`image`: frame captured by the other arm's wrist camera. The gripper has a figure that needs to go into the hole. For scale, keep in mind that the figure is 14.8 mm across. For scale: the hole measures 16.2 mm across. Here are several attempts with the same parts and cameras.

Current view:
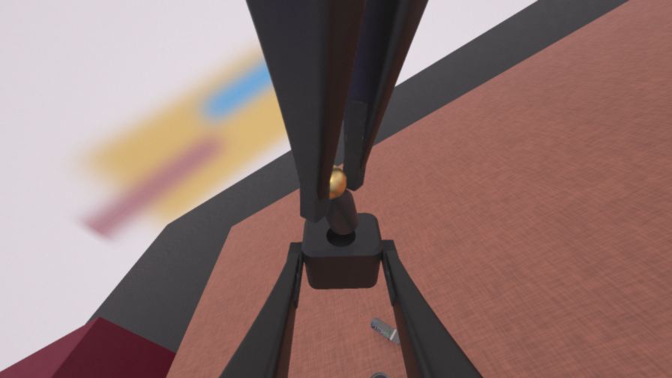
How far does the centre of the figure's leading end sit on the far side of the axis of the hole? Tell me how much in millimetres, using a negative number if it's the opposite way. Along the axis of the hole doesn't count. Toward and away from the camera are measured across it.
-3
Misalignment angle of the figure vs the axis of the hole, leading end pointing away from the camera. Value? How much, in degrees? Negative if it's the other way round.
+15
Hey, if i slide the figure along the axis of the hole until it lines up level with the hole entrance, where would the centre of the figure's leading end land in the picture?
[344, 239]
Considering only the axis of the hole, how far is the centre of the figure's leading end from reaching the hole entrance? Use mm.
14 mm

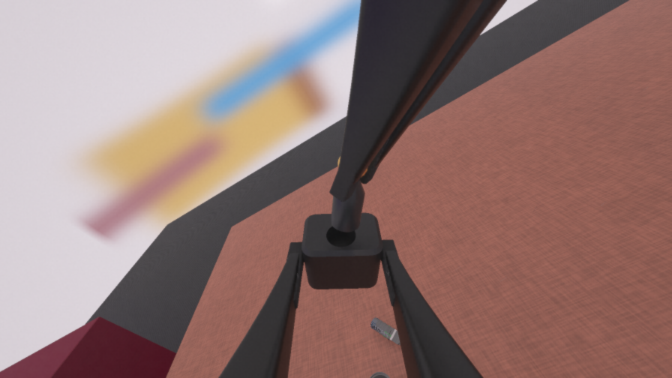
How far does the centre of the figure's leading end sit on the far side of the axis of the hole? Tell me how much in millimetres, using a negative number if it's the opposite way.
-2
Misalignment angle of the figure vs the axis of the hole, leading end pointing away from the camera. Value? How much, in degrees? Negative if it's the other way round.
-8
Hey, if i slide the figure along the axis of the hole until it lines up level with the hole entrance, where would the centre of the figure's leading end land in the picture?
[345, 237]
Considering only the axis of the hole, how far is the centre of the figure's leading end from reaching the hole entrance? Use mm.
11 mm

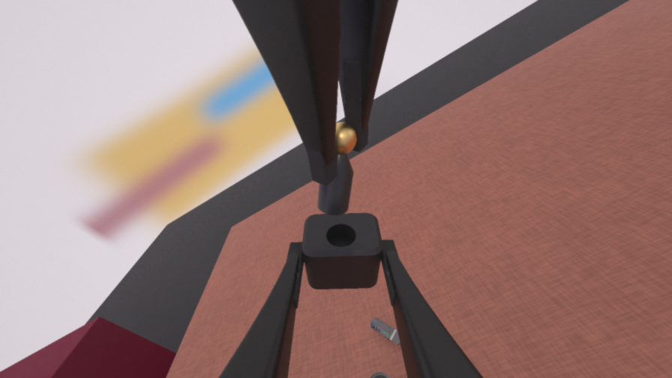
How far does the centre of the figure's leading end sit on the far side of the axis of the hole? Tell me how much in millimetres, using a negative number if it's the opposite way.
-2
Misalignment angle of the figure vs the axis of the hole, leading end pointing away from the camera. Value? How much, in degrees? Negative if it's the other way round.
-14
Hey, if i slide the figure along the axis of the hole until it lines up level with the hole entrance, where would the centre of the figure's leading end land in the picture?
[334, 238]
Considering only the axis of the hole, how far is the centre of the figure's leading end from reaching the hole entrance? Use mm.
23 mm

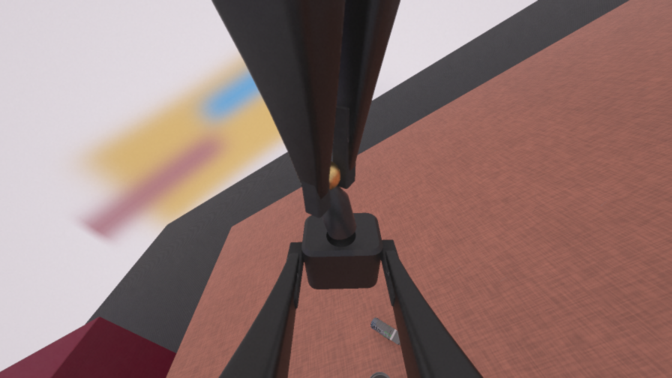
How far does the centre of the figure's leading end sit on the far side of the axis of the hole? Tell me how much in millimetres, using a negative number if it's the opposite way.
-5
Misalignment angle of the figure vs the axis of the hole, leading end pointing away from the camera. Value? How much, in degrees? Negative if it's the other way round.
-2
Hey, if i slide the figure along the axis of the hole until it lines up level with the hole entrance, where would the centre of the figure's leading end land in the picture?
[342, 241]
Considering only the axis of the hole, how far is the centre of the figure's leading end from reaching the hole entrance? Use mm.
10 mm

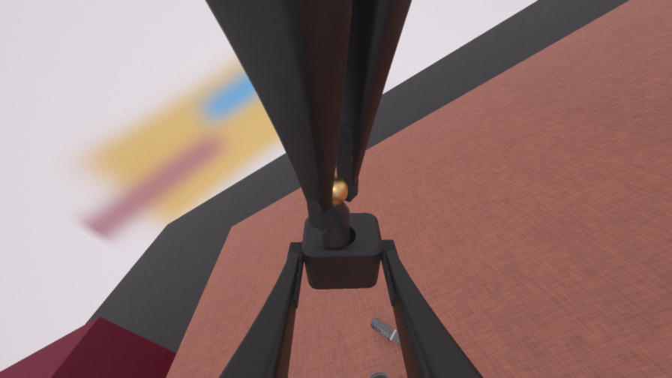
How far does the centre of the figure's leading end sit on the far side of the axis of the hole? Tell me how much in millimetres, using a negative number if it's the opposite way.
-2
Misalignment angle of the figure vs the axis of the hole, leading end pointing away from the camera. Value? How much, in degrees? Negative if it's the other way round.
+3
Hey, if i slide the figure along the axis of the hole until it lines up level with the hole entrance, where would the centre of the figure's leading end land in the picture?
[335, 238]
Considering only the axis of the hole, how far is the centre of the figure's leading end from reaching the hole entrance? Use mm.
2 mm

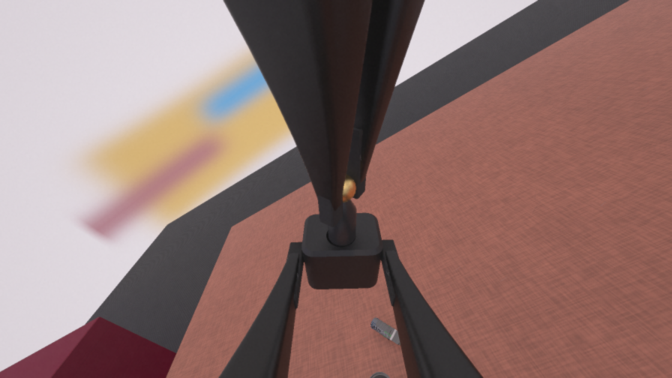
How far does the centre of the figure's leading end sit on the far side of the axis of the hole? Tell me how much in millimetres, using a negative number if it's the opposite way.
0
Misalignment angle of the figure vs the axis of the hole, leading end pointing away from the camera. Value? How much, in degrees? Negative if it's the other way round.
0
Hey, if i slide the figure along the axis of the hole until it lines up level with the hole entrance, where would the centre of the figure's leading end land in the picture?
[342, 235]
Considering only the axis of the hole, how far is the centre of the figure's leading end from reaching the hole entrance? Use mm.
0 mm

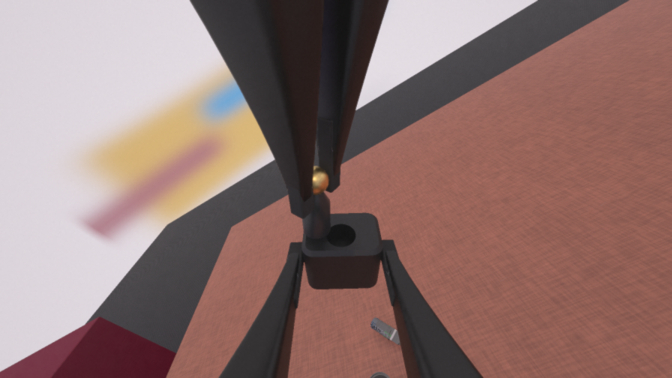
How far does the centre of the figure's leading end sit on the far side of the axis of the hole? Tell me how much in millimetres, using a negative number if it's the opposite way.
+3
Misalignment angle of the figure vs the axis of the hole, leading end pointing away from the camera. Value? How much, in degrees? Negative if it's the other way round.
0
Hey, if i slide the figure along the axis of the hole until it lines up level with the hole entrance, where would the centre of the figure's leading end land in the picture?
[317, 232]
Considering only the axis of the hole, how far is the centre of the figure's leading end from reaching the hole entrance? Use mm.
3 mm

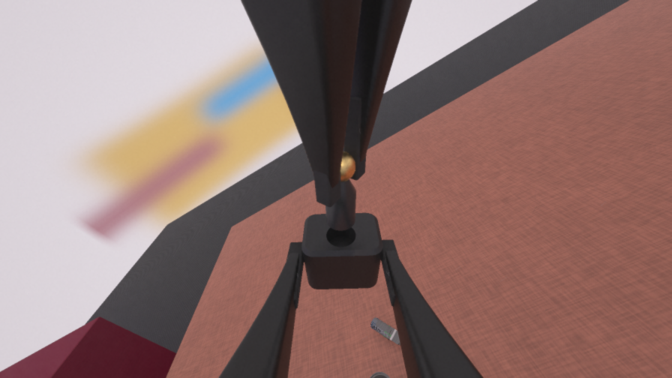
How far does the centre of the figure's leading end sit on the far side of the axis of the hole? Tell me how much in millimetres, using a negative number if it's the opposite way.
0
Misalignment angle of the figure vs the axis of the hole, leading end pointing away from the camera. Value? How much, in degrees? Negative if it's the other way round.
0
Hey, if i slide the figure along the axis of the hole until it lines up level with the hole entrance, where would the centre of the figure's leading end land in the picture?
[341, 234]
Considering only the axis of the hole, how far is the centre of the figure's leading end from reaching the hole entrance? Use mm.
12 mm
